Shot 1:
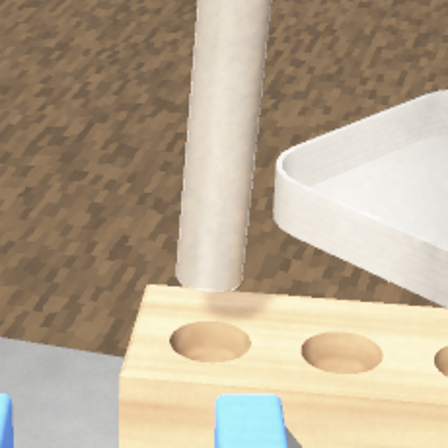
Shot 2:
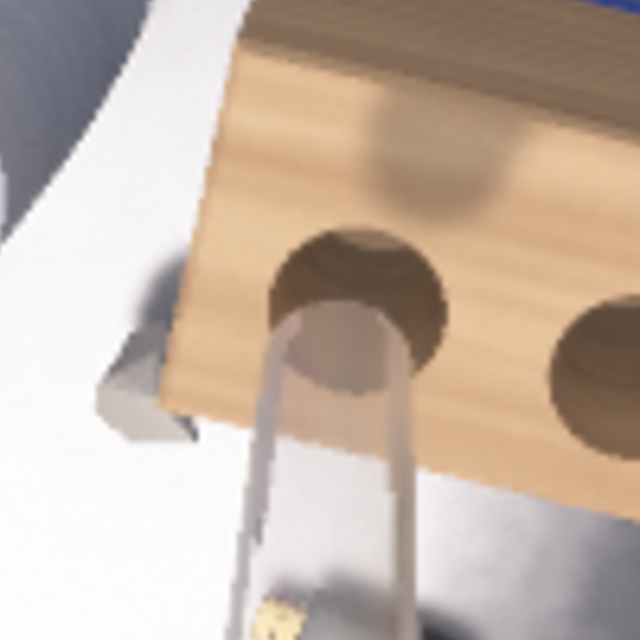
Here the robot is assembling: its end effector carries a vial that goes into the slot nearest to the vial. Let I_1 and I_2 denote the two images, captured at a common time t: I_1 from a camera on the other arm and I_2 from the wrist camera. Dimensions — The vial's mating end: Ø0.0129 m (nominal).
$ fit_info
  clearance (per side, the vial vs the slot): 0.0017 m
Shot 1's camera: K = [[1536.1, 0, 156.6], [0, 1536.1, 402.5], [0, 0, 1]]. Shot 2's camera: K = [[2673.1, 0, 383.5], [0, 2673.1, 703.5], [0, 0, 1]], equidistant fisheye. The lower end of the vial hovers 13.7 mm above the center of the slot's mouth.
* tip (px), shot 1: (208, 280)
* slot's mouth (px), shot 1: (210, 341)
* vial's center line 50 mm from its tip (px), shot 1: (232, 27)
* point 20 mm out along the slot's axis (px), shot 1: (213, 251)
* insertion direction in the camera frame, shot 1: [-0.02, 0.84, 0.55]
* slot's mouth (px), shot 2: (357, 312)
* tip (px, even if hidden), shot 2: (337, 367)
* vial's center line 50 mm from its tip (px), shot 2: (322, 610)
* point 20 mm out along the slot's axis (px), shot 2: (341, 395)
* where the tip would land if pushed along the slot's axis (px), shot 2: (348, 312)
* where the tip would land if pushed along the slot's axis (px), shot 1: (206, 341)

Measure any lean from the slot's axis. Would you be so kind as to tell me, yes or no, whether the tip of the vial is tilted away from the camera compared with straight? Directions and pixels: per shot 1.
No

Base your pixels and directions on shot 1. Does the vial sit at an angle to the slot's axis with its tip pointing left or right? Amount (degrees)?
left, 3°

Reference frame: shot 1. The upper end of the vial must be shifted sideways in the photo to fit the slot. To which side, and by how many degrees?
Left, 3°
